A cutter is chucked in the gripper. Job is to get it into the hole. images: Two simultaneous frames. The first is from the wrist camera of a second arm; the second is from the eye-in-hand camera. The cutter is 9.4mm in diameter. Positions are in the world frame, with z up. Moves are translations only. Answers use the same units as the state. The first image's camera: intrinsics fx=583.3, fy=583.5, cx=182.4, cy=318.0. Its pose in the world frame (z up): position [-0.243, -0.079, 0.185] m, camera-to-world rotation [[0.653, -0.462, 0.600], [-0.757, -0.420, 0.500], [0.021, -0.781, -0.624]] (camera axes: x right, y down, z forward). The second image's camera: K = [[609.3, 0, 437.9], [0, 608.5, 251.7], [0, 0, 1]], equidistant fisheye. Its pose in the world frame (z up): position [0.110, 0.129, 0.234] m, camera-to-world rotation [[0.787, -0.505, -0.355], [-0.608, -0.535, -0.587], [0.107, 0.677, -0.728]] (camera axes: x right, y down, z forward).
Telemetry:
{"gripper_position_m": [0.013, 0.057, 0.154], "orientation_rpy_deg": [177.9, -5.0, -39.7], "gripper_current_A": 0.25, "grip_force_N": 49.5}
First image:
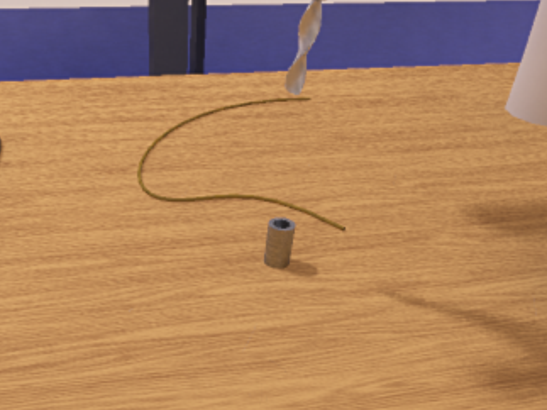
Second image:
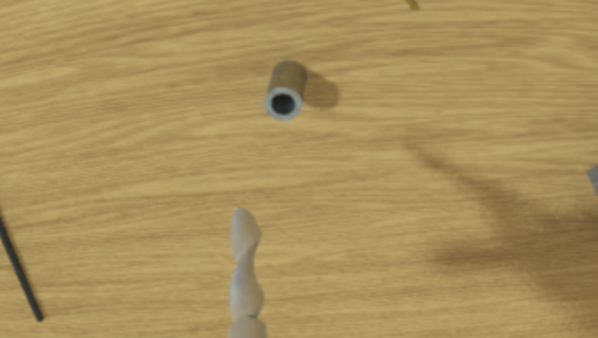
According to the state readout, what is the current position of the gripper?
[0.013, 0.057, 0.154]
